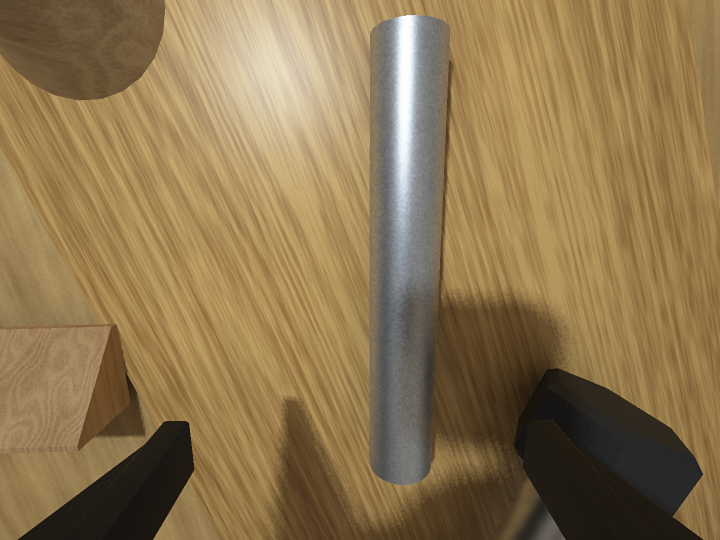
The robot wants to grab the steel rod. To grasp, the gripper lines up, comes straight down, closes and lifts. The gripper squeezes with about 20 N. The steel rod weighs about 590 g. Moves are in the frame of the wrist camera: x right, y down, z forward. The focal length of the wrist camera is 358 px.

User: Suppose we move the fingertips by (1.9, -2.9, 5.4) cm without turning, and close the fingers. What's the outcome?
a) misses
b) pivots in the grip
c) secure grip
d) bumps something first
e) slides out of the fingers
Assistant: c

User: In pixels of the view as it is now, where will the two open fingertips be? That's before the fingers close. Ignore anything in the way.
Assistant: (306, 303) and (508, 302)

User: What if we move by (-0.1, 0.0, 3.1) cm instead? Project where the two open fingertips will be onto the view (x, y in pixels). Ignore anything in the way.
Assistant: (234, 398) and (477, 397)

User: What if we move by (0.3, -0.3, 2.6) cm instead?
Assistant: (242, 394) and (495, 393)
